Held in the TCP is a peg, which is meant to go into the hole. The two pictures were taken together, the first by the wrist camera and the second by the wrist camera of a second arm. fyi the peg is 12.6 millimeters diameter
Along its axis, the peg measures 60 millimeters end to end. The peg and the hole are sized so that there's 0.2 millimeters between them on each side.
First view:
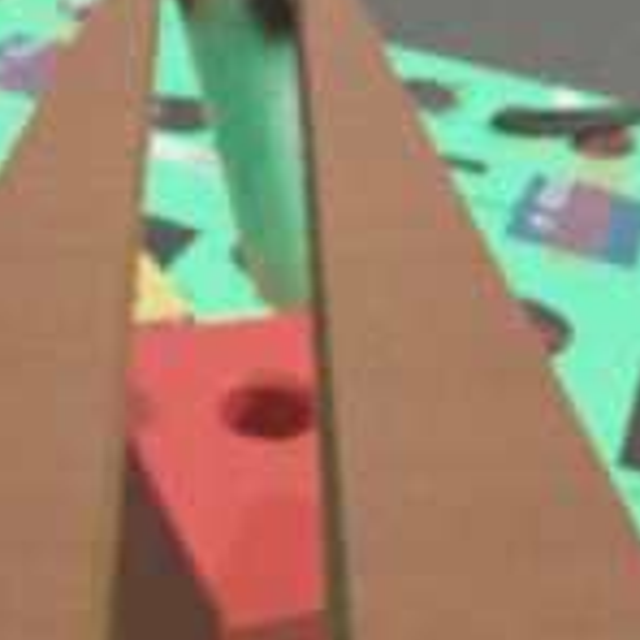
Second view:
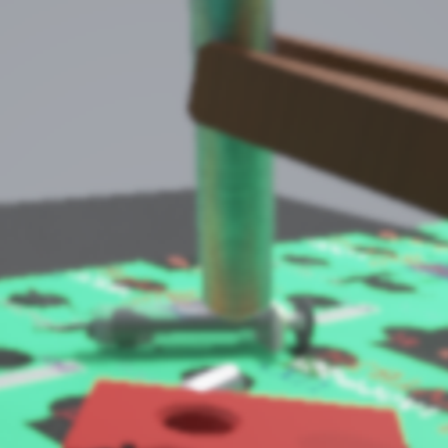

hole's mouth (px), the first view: (265, 404)
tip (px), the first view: (305, 293)
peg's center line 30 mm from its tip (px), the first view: (252, 82)
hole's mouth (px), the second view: (198, 418)
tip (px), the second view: (237, 306)
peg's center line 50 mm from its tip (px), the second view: (232, 28)
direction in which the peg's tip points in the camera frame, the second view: [0.05, 0.84, 0.55]
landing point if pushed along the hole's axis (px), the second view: (226, 420)
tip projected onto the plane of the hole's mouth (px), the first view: (283, 426)

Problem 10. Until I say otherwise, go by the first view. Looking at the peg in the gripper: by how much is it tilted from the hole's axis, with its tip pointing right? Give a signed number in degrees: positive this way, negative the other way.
19

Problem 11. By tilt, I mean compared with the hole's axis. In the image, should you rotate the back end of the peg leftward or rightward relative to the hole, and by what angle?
Rightward, 19°

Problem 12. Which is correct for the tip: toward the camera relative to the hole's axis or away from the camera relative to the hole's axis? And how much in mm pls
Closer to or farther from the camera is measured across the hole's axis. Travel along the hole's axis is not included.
toward, 4.2 mm

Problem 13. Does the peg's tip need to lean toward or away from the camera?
It needs to lean toward the camera.

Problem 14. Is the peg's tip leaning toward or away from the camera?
It's leaning away from the camera.

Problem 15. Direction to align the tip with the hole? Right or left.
left

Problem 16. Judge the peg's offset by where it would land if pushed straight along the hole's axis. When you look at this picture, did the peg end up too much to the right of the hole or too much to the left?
right
